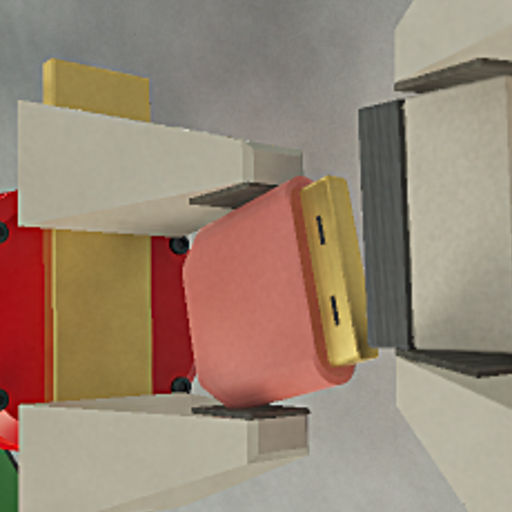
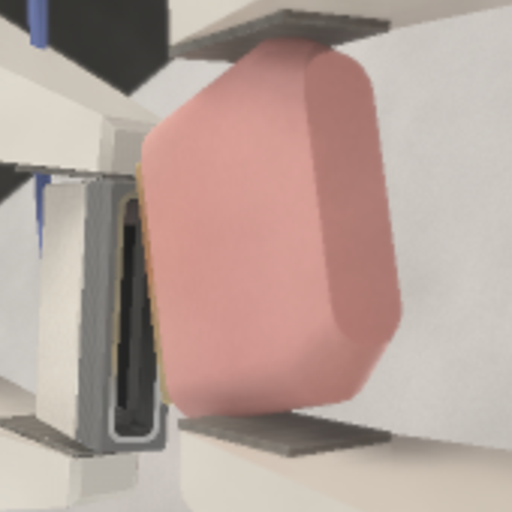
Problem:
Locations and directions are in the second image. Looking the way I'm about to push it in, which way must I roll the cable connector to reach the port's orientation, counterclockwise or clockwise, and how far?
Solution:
Clockwise, 4°.
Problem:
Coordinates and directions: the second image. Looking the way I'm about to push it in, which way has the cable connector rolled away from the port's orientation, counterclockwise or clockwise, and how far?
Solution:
Counterclockwise, 4°.
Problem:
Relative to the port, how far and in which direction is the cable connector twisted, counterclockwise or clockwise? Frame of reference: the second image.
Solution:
It's twisted 4° counterclockwise.
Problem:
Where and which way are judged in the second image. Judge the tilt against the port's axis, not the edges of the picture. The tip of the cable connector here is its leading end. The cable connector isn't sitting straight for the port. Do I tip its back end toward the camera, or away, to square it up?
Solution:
Away
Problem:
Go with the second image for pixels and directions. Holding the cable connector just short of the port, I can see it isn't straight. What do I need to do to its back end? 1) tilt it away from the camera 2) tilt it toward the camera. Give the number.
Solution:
1
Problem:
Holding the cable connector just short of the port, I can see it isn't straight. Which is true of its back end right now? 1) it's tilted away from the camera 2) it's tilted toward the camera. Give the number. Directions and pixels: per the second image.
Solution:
2
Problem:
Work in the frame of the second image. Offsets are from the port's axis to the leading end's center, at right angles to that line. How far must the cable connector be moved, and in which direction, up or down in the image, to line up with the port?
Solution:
4.6 mm down
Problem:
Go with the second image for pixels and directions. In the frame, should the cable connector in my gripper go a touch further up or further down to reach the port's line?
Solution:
down
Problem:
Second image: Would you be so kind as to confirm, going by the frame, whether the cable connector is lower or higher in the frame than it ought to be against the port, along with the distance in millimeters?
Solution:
Higher, 4.6 mm
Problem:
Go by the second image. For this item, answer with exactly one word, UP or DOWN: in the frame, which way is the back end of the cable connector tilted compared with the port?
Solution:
UP
